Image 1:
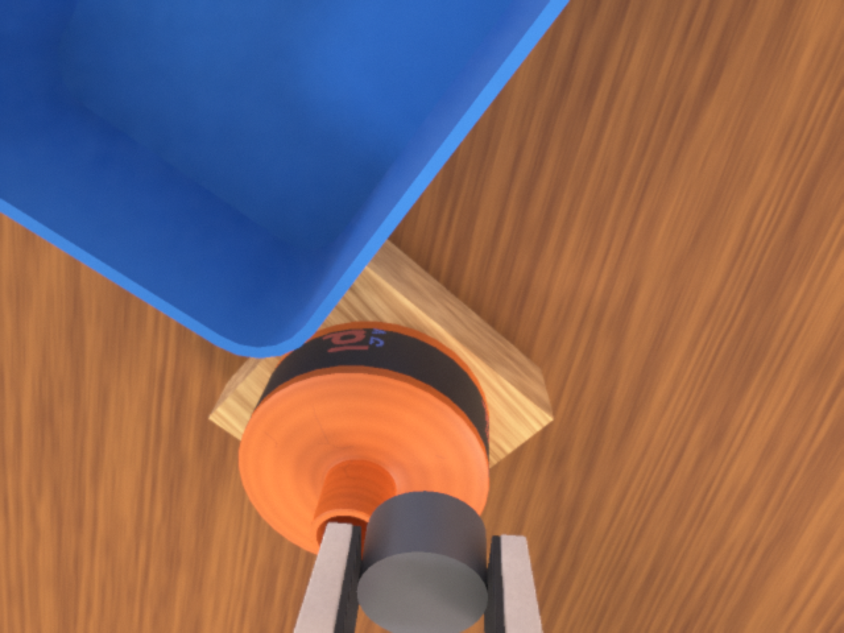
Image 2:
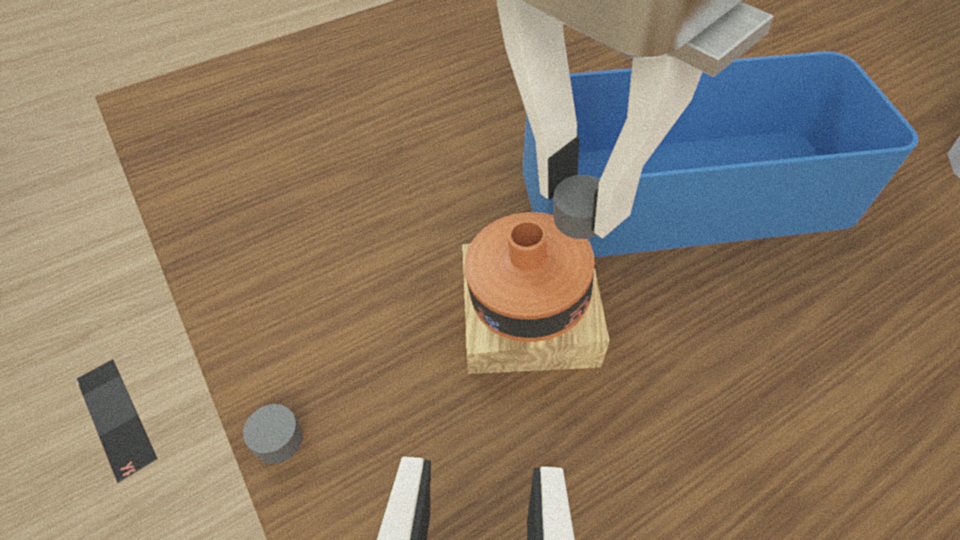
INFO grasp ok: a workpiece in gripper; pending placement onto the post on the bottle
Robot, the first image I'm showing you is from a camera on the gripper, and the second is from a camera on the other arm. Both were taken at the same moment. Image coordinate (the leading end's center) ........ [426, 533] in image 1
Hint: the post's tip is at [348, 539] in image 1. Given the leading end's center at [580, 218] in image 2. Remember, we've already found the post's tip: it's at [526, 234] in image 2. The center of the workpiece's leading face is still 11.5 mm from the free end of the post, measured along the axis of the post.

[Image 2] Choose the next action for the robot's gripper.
Tilt the workpiece's tail end 2 deg away from the camera, pivoting on its leading end. Shift the workpiece 24.2 mm left and 0.9 mm away from the camera. Then guide it straight on.
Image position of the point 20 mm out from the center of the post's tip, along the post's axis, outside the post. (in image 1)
[330, 615]
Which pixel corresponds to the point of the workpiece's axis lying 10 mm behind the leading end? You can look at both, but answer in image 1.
[423, 575]
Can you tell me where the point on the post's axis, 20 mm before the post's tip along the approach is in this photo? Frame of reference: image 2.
[524, 204]
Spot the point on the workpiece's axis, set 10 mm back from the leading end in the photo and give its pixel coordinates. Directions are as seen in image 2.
[581, 203]
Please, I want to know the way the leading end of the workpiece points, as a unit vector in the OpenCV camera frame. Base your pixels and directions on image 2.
[0.10, 0.55, 0.83]
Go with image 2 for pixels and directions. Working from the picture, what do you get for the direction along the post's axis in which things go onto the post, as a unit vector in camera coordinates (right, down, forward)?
[0.10, 0.58, 0.81]
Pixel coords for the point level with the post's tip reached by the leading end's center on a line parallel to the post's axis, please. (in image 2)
[580, 234]
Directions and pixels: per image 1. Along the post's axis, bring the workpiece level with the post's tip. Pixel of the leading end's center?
[430, 492]
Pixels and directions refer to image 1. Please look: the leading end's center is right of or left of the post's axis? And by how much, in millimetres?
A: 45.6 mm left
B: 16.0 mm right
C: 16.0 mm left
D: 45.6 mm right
B
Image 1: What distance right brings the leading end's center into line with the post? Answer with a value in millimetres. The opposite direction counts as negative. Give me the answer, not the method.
-16.0
